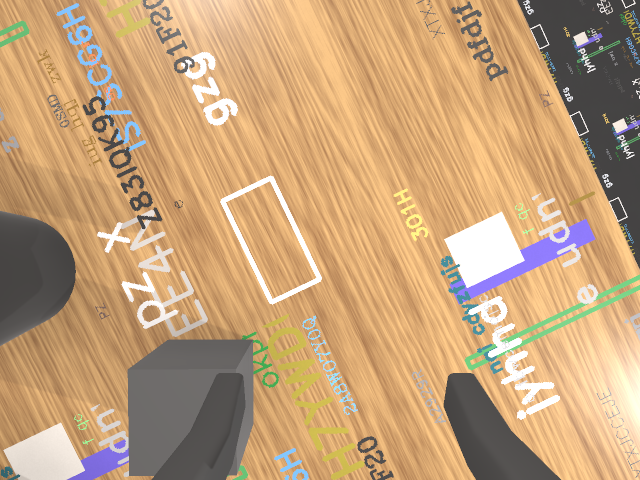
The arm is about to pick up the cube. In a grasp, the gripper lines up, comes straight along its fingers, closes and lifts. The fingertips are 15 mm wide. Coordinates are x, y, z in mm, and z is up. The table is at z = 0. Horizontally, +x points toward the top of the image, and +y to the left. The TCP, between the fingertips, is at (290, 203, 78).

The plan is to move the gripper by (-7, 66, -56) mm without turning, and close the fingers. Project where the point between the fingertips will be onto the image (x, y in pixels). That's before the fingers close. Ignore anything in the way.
(194, 358)

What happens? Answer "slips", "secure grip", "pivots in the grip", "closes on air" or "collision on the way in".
secure grip
